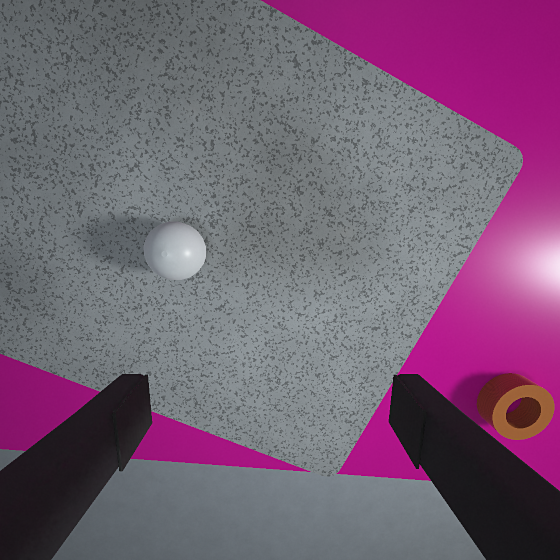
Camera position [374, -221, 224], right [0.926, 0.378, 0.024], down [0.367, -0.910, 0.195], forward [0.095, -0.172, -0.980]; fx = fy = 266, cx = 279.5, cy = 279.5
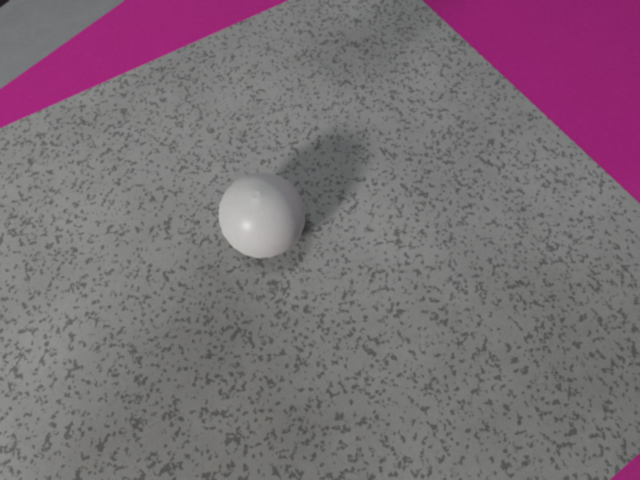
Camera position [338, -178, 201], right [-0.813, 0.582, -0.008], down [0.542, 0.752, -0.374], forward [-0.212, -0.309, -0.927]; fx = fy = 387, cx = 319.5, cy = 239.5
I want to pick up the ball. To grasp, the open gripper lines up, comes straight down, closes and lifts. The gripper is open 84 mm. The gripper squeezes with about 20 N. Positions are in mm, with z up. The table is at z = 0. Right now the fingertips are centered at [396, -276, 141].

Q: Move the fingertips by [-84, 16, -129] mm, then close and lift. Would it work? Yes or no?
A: Yes
